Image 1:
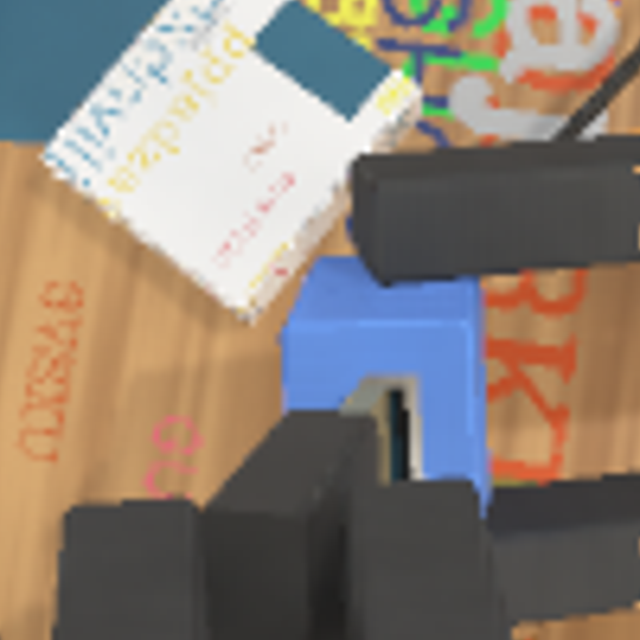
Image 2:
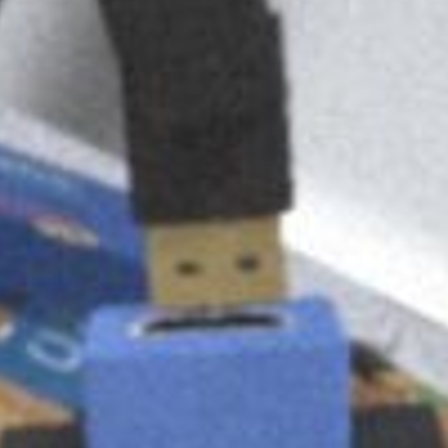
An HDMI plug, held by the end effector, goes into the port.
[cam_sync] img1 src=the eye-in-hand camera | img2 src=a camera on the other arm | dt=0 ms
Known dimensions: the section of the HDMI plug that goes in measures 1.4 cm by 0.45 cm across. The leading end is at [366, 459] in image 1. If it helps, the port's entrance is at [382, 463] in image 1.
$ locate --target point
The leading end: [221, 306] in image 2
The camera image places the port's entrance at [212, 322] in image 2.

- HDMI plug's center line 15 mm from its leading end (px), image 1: [315, 530]
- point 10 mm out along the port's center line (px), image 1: [372, 507]
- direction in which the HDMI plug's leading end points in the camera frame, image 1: [0.27, -0.42, 0.87]
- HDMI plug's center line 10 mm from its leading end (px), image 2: [213, 210]
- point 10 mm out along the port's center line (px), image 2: [207, 227]
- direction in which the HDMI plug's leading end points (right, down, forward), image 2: [0.07, 0.98, 0.17]
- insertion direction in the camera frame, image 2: [0.03, 0.93, 0.36]
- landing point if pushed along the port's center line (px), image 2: [221, 318]
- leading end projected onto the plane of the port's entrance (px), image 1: [368, 453]
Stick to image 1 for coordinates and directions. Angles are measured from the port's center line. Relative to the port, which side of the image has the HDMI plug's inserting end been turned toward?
Right
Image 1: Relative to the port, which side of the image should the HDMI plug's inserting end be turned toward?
Left
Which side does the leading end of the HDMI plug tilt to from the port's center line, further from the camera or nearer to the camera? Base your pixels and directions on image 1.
nearer
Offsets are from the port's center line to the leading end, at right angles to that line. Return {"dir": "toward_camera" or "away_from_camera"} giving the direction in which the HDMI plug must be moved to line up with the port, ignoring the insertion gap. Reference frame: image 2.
{"dir": "toward_camera"}
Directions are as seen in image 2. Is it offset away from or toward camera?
Away
